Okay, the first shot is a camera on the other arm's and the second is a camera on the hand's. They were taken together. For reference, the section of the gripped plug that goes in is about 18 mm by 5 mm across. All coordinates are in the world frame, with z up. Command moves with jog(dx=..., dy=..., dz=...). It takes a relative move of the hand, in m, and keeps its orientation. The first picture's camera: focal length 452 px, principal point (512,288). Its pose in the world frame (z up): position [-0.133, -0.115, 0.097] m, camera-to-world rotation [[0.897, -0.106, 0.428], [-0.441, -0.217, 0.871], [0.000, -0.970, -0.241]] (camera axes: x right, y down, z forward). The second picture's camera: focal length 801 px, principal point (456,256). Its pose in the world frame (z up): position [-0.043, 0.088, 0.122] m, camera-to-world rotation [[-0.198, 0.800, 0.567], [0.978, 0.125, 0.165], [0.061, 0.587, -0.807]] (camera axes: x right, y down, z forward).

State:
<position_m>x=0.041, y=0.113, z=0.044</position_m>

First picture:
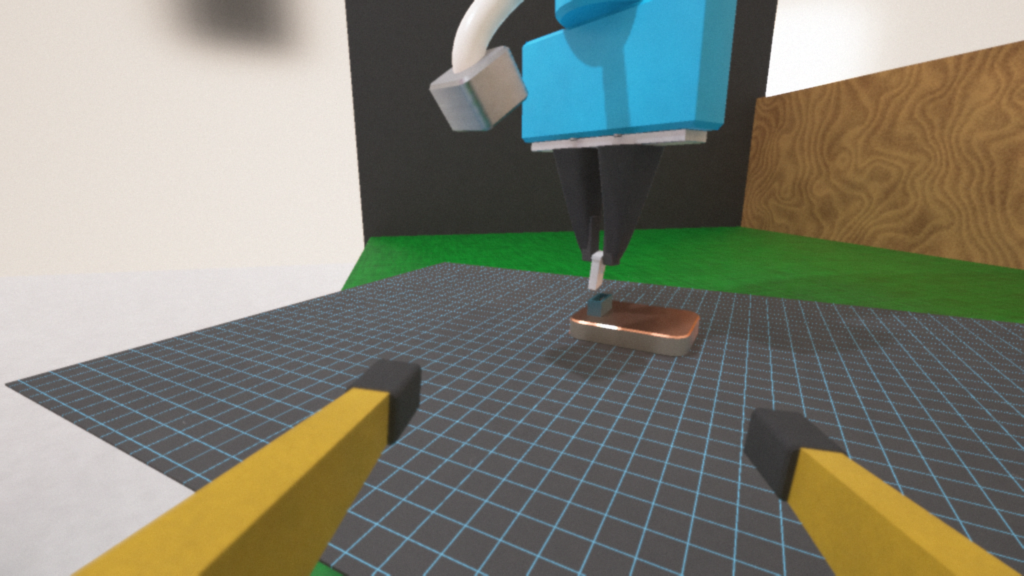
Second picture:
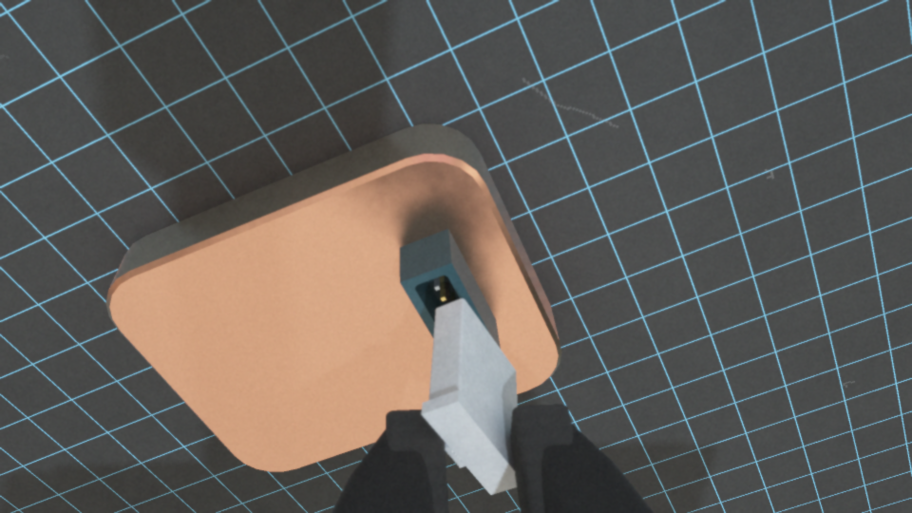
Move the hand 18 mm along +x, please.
jog(dx=0.018, dy=0.000, dz=0.000)
